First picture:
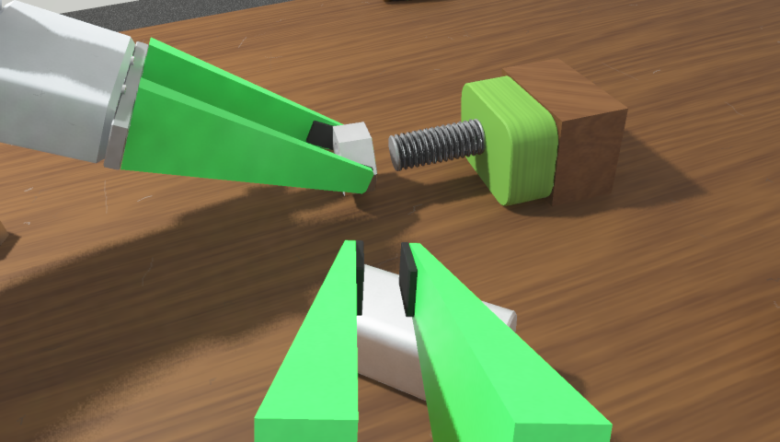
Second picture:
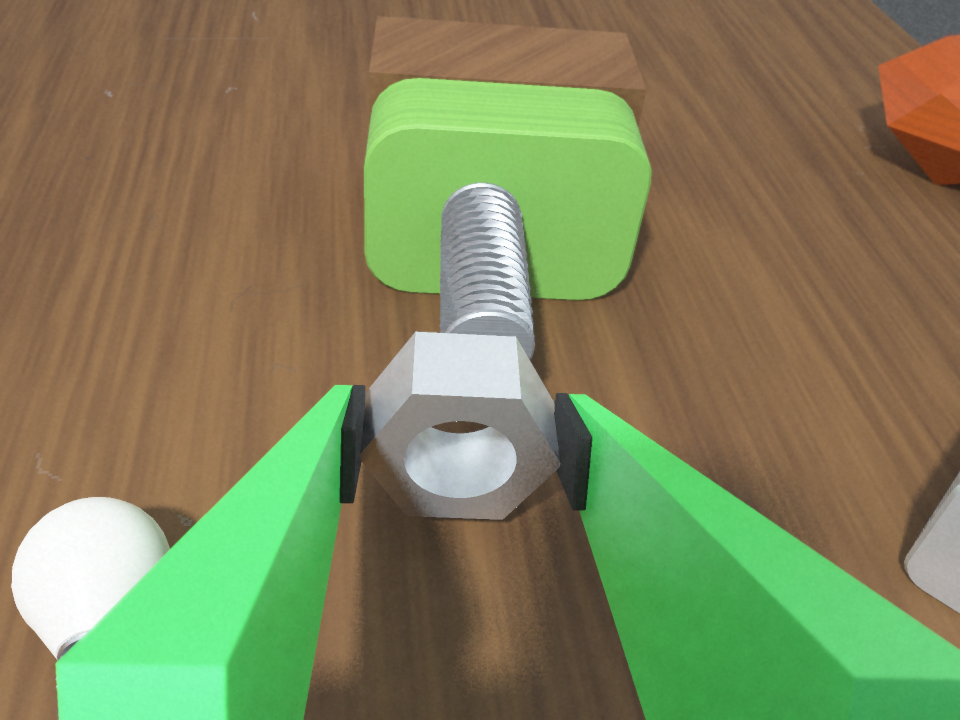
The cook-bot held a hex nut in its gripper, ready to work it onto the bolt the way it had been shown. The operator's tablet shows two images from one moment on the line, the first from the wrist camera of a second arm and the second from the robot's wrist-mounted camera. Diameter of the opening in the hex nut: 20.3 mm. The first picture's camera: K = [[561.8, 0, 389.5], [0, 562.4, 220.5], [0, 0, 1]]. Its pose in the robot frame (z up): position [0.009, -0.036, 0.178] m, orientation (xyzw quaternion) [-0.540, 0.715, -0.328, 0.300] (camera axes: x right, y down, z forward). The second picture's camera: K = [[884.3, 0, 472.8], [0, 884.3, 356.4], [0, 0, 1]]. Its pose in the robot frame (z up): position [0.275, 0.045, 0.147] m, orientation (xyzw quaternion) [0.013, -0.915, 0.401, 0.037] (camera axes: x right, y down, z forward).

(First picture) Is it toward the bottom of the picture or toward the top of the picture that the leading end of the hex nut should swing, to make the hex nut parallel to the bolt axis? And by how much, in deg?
Up, 2°
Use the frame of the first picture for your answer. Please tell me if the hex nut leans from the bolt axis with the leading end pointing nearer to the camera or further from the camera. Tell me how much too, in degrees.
Further, 1°
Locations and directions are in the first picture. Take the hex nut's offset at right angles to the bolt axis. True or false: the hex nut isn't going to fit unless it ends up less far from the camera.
True
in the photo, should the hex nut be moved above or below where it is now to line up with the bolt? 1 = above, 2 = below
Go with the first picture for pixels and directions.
2
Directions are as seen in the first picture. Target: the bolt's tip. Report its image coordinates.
(392, 153)
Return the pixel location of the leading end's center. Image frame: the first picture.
(369, 156)
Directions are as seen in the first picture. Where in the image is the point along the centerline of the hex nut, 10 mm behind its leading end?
(351, 159)
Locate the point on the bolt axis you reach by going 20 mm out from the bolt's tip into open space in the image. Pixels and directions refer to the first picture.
(356, 161)
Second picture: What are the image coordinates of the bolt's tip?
(488, 349)
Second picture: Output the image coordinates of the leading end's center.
(460, 396)
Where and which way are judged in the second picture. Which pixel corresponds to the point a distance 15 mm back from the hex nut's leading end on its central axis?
(460, 453)
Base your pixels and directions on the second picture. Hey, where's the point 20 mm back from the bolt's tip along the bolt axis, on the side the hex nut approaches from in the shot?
(491, 421)
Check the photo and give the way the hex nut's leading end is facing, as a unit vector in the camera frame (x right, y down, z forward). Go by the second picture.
[-0.01, -0.65, 0.76]
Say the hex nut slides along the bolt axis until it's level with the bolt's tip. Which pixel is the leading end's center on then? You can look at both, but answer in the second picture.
(459, 356)
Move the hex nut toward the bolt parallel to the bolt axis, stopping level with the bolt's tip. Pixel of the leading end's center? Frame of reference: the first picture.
(390, 152)
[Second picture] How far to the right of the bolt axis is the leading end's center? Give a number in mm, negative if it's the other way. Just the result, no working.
-6
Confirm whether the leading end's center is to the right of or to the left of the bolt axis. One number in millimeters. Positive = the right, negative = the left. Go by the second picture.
-6
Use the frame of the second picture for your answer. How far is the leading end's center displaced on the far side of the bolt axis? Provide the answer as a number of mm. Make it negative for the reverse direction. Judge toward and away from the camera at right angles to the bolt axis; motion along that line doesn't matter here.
2
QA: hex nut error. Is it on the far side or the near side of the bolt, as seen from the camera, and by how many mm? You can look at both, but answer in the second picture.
Far side, 2 mm
